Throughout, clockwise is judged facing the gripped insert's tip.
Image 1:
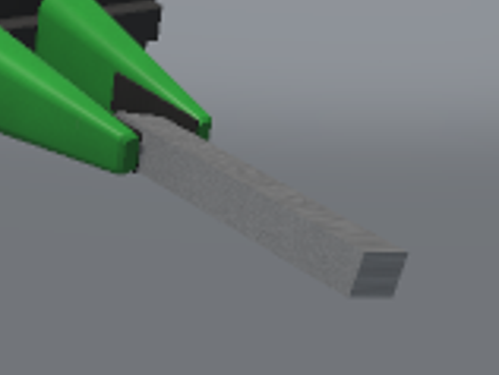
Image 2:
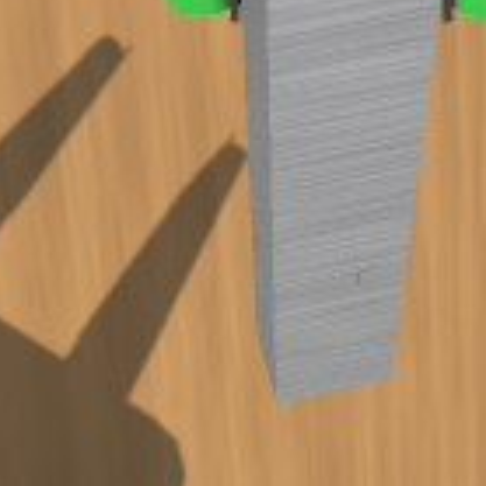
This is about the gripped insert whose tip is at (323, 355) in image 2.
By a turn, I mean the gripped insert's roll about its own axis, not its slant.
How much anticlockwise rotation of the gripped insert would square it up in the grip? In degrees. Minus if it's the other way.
15
